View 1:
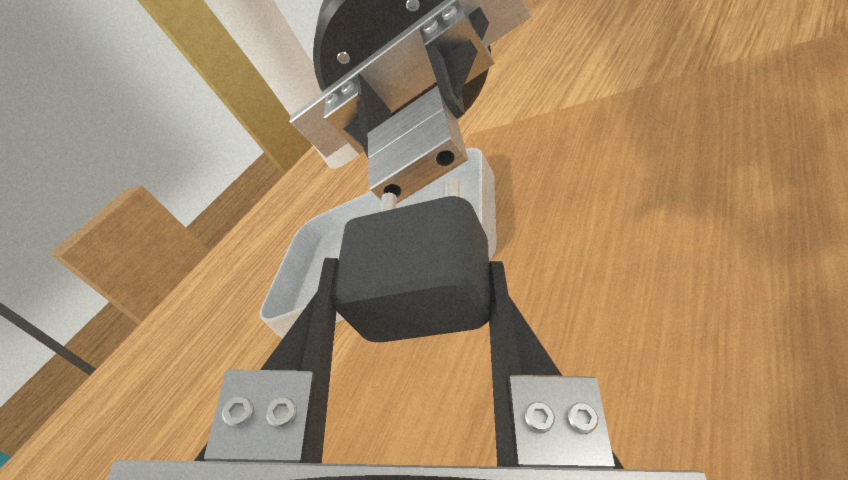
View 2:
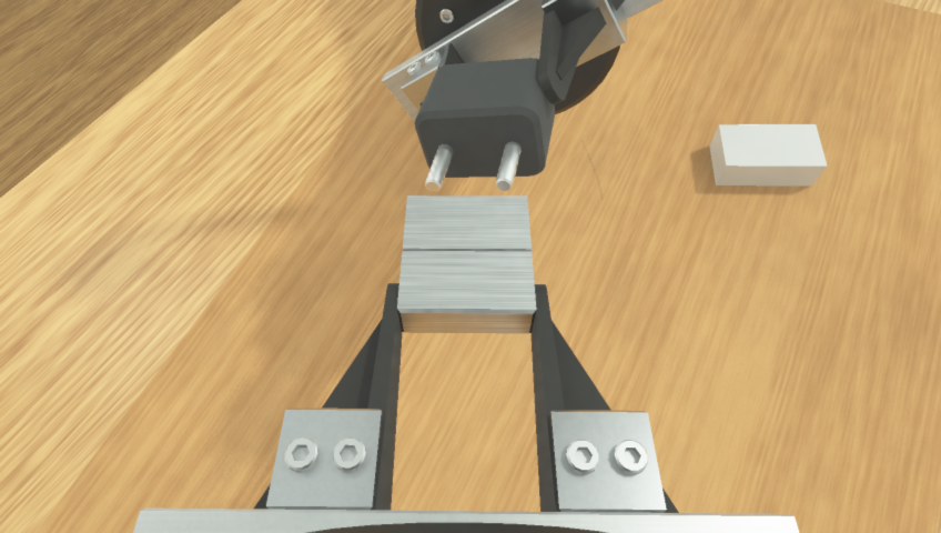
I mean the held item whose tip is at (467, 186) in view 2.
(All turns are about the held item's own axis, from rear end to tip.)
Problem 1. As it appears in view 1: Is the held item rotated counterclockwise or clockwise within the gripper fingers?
Counterclockwise
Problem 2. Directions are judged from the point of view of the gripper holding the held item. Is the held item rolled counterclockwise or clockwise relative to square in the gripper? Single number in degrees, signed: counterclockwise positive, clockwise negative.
23
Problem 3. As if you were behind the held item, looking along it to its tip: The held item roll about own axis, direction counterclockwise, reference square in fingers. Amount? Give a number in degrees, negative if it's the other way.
23
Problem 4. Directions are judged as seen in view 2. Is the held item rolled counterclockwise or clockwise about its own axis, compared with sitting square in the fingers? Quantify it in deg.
23° clockwise
